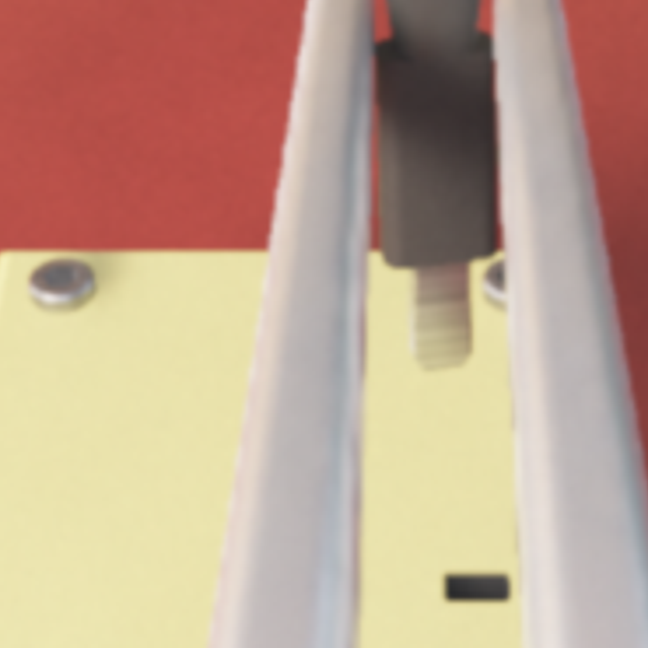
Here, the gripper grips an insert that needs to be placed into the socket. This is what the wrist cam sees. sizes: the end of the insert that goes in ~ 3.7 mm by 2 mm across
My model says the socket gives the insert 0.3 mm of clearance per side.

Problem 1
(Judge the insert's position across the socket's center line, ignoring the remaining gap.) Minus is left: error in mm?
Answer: -2.2 mm
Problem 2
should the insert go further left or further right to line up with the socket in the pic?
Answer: further right
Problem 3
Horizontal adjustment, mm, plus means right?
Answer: 2.2 mm
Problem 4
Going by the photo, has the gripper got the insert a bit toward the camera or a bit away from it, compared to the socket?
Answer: A bit away from the camera, 7.8 mm.
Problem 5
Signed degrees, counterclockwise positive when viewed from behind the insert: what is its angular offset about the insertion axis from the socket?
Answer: +12
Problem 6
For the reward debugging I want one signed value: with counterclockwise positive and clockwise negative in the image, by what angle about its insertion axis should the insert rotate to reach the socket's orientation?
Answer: -12°
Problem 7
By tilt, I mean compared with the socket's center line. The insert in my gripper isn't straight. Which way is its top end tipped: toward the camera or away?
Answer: Away from the camera.
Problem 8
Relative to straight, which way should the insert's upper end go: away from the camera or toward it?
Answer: Its upper end should go toward the camera.
